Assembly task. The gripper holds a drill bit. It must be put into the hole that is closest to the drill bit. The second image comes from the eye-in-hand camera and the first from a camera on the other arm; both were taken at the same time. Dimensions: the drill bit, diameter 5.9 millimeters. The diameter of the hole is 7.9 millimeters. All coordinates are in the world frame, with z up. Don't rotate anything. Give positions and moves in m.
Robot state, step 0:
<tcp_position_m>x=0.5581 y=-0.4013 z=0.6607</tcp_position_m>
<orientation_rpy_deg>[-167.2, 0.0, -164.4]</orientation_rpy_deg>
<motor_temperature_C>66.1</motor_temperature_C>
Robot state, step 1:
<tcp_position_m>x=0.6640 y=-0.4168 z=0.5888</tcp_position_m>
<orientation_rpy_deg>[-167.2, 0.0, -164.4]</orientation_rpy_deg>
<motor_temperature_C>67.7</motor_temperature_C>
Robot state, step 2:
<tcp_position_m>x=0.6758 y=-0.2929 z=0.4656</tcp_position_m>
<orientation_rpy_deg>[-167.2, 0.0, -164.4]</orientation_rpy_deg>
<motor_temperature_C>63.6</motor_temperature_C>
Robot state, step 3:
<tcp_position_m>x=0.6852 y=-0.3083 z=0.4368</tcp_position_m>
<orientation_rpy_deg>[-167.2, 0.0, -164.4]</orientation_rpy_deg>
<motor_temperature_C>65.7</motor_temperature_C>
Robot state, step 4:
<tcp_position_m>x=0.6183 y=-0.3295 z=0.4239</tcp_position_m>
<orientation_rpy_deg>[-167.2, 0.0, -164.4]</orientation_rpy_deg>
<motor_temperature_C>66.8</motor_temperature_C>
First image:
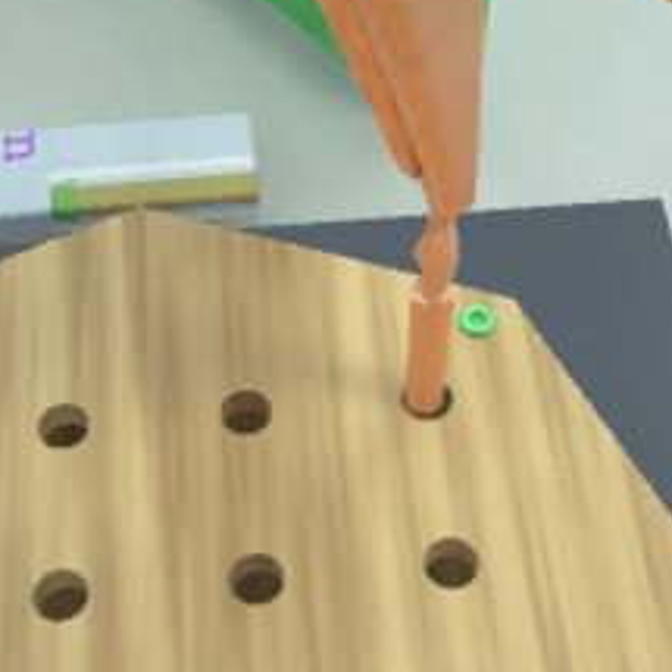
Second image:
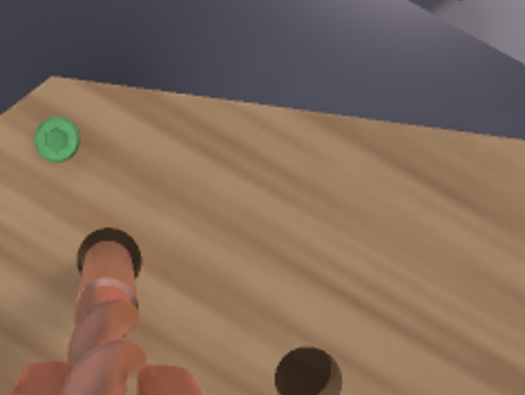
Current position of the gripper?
x=0.6183 y=-0.3295 z=0.4239
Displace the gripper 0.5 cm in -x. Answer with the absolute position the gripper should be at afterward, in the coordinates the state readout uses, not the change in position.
x=0.6133 y=-0.3295 z=0.4239
